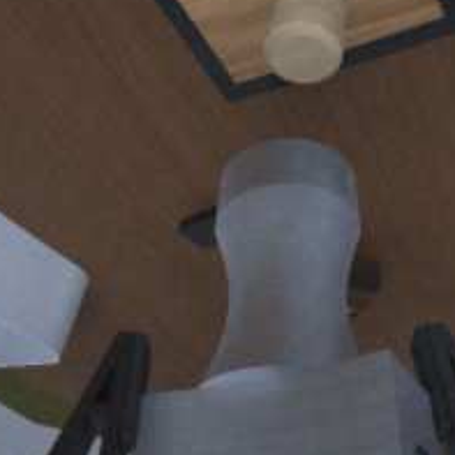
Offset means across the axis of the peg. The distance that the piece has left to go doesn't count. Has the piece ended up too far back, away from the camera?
Yes

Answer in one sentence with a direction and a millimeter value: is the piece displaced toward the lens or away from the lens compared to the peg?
It is displaced 14.3 mm away from the lens.

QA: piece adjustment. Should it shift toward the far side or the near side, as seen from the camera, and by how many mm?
Near side, 14.3 mm

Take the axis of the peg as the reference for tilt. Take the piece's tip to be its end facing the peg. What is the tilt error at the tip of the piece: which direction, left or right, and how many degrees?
Left, 6.3°

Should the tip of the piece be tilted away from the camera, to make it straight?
No

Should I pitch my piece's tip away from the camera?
No.

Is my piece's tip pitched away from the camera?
Yes.
